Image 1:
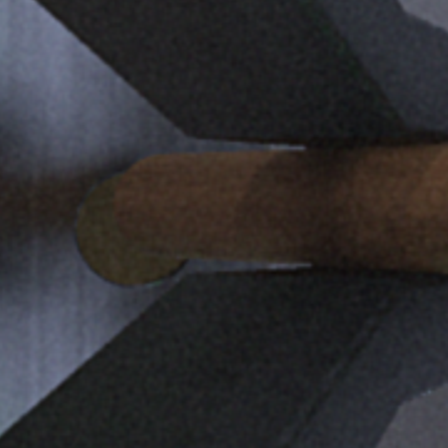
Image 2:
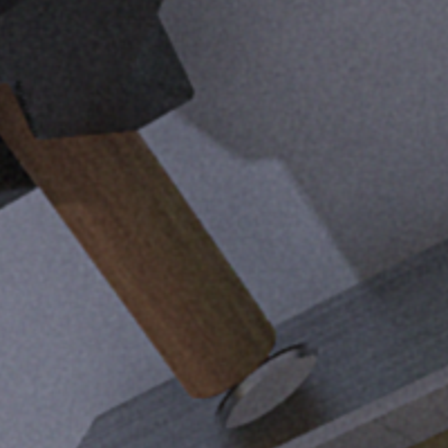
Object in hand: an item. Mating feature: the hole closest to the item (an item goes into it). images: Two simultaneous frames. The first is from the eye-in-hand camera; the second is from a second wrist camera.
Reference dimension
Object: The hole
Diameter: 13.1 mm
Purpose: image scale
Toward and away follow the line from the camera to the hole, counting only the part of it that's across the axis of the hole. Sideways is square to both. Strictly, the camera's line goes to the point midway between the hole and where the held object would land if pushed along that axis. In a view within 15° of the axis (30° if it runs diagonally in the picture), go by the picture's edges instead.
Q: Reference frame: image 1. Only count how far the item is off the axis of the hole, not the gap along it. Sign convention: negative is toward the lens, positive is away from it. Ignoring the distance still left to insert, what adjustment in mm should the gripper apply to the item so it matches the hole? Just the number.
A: -1.4
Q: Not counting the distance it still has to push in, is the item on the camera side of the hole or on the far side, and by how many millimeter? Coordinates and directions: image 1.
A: On the far side, 1.4 mm.
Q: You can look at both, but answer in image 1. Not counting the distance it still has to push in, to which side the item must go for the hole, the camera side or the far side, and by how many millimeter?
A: To the camera side, 1.4 mm.
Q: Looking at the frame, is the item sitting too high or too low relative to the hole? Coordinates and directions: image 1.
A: Too high
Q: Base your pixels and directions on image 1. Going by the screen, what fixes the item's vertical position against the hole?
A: Bring it lower
